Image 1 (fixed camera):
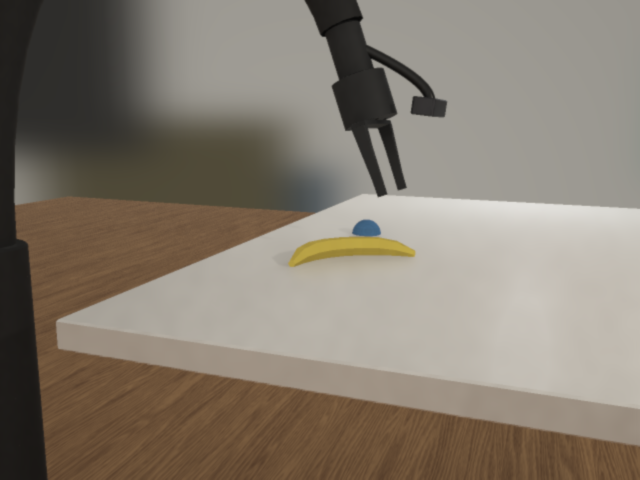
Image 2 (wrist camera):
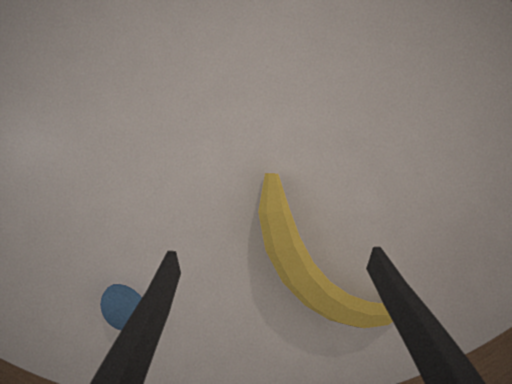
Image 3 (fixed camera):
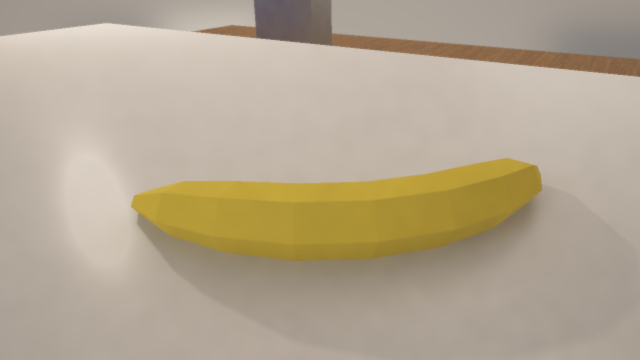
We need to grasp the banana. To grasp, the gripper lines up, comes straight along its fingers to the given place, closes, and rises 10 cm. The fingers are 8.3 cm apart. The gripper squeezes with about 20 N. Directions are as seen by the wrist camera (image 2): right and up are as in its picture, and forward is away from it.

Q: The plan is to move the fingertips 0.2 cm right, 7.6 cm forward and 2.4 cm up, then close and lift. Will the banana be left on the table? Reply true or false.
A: false
